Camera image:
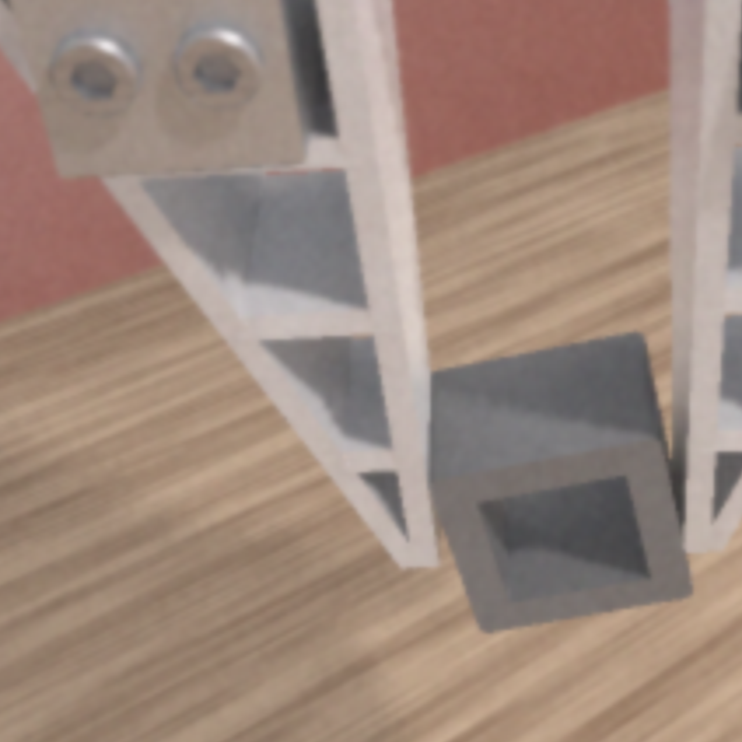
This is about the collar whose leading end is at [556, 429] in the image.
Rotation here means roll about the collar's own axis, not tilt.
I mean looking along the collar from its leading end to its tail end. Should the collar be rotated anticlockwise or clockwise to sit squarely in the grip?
Anticlockwise

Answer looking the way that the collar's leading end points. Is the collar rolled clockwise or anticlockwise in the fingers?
Anticlockwise
